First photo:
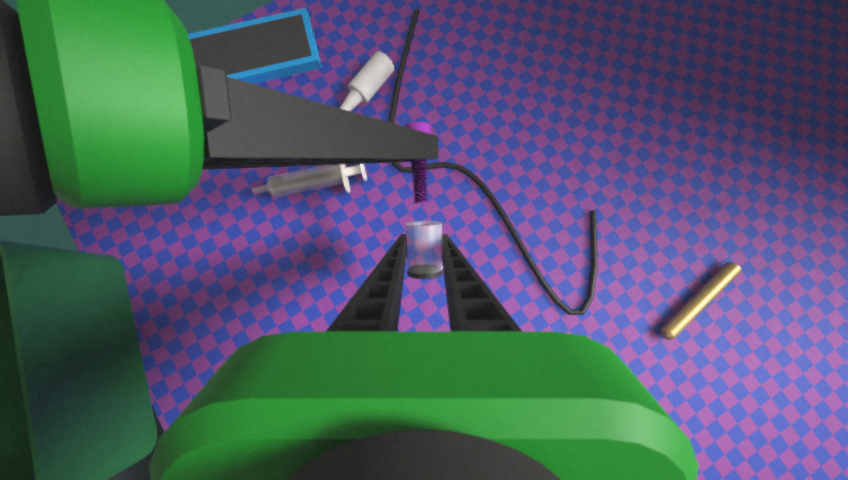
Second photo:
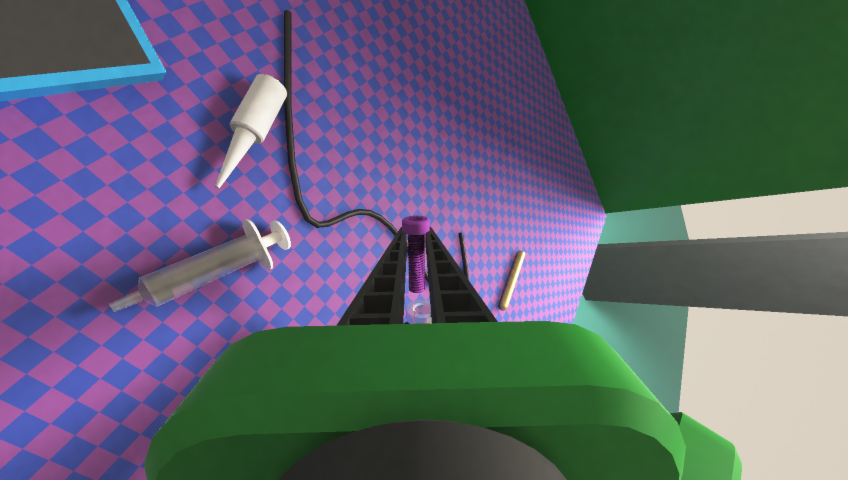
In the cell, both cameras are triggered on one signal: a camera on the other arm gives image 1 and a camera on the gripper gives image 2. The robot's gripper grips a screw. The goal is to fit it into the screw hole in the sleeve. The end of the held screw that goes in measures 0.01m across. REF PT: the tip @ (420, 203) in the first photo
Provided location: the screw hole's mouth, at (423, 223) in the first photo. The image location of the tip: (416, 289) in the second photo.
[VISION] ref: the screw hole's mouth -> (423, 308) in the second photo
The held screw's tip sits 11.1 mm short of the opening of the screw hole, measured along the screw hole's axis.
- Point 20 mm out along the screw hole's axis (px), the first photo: (422, 188)
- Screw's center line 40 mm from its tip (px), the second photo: (415, 225)
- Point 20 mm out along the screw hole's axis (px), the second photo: (424, 278)
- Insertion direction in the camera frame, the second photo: [-0.05, 0.93, 0.36]
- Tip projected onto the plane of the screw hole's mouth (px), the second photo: (416, 305)
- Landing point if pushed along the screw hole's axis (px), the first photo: (421, 222)
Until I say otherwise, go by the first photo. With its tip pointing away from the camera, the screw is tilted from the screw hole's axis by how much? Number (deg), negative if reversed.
-4
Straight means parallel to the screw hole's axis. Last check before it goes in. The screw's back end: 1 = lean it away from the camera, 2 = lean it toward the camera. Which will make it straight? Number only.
2
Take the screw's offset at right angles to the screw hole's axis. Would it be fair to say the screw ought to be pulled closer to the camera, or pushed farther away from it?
pulled
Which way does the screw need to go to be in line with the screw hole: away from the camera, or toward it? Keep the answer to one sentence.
It needs to go toward the camera.
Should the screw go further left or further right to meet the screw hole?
right
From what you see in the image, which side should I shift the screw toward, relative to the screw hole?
The right
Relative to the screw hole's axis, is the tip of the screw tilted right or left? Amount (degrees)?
Right, 1°
